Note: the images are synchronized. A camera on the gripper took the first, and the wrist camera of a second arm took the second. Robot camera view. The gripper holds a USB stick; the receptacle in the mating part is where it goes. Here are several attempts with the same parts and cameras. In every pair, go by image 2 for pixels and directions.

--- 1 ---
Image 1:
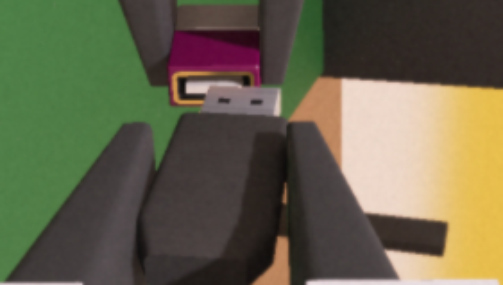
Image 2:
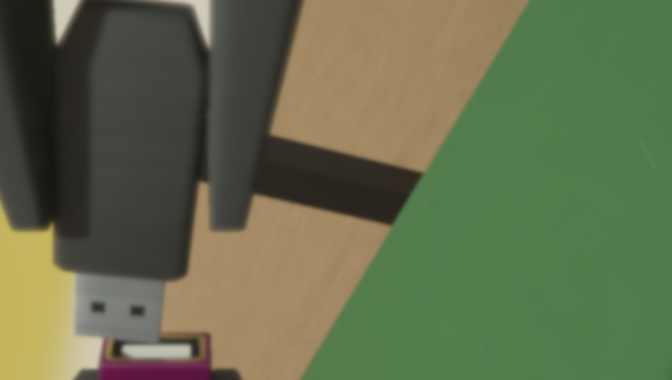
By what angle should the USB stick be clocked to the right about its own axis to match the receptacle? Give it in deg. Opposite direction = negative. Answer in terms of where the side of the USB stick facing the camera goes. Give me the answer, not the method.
0

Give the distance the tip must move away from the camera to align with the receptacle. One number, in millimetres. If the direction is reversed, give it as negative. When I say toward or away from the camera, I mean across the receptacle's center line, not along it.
-1

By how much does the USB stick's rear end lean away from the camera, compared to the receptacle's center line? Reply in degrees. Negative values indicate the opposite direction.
-8

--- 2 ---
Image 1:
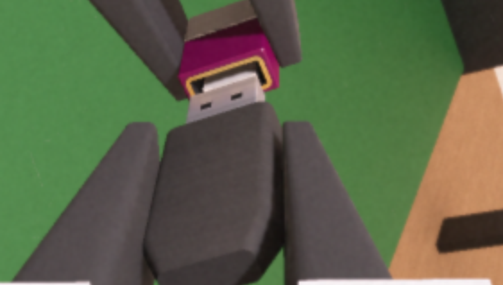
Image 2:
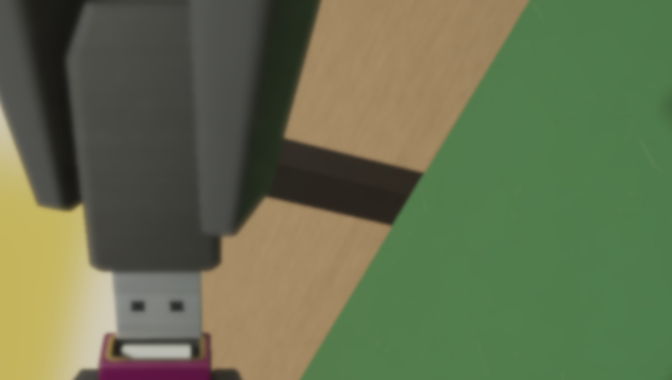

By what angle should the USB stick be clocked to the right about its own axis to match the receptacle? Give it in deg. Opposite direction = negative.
1

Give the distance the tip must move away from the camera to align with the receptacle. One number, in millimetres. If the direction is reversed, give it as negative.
-1

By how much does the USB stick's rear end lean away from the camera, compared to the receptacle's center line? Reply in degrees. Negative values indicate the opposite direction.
-3

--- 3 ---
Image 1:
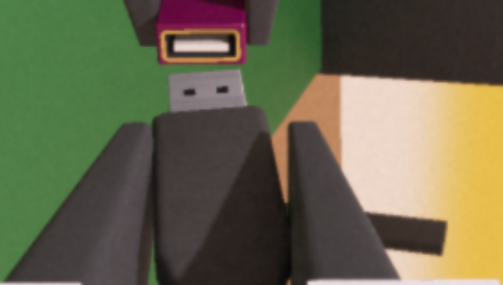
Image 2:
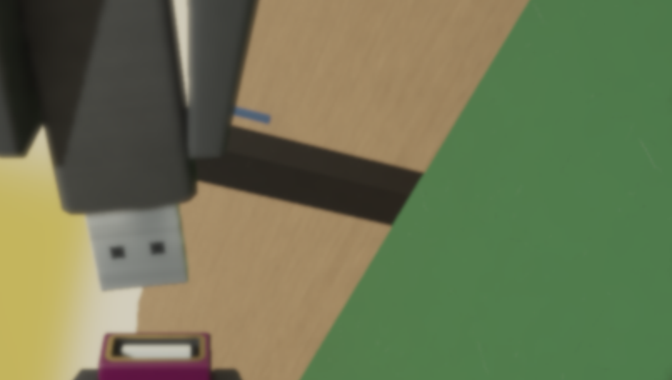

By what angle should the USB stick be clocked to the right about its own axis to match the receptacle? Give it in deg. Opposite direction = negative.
0

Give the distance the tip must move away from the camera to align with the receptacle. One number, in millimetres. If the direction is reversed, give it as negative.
-1

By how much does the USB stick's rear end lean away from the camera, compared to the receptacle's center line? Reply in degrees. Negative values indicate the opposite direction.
3

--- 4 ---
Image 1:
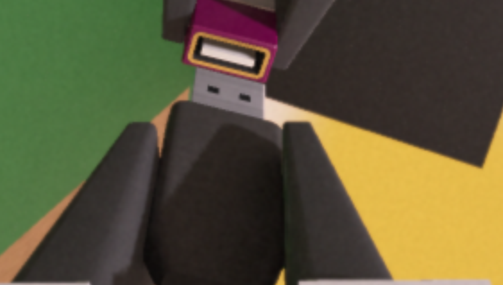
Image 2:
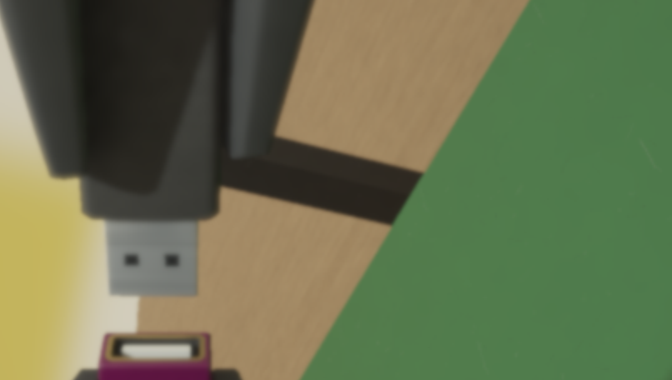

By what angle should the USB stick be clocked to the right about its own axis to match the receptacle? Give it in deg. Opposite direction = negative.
0

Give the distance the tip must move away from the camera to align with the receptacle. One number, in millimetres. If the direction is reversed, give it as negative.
0

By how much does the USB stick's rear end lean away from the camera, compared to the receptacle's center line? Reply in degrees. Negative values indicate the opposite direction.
0

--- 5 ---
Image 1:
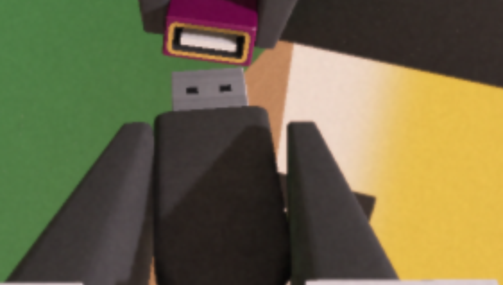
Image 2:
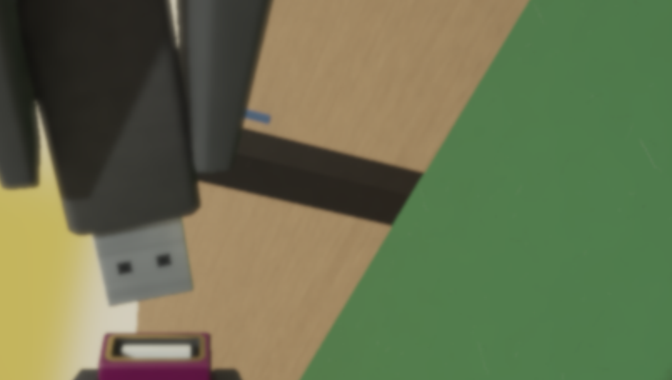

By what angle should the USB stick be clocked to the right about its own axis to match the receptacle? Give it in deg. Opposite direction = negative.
-9

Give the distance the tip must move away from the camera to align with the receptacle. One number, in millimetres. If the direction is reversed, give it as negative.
-2
